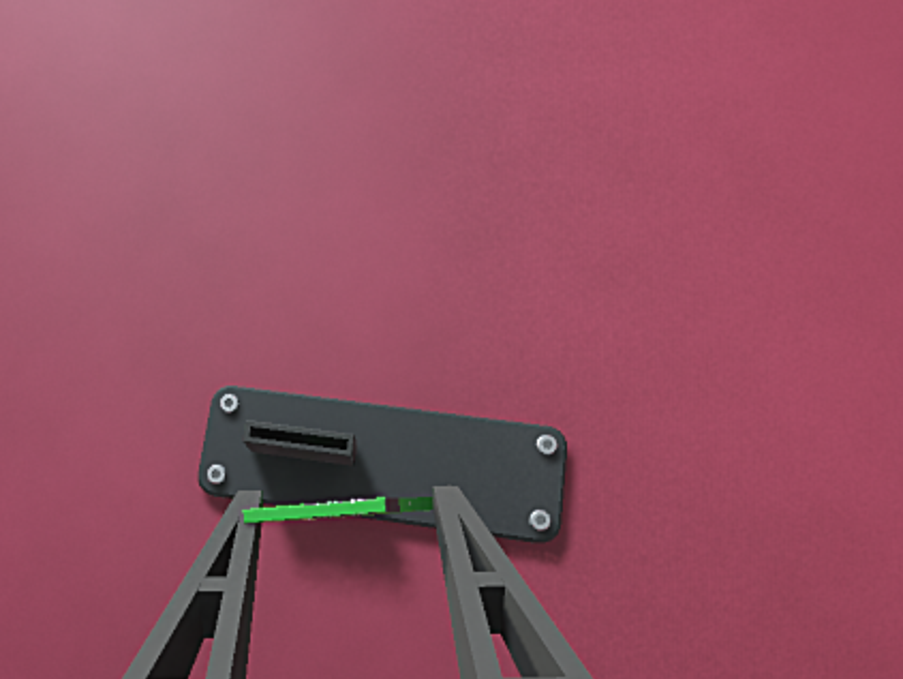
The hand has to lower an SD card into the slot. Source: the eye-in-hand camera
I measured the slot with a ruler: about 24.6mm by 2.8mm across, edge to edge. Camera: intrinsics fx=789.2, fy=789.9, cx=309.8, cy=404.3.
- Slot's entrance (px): (298, 438)
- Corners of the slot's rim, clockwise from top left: (250, 426), (348, 439), (346, 450), (248, 437)
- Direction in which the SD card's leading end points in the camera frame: [0.44, 0.10, 0.89]
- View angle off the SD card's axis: 21°
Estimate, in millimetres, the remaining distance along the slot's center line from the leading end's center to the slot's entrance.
Unclear when looking along the axis: probably 25 to 46 mm. A side view would help.
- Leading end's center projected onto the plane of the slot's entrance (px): (385, 526)
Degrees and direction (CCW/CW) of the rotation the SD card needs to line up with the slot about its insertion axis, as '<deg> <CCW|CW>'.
11 CW
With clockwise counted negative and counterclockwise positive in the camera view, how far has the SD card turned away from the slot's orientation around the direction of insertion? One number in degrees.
+11°
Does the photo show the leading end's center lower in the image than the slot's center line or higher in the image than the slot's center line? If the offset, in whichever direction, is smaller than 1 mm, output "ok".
Lower
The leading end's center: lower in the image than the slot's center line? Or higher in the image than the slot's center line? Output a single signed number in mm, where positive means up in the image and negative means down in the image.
-21.9
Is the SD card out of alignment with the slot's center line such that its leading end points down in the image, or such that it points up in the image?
Up
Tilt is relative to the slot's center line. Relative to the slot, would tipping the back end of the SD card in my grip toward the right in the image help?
Yes
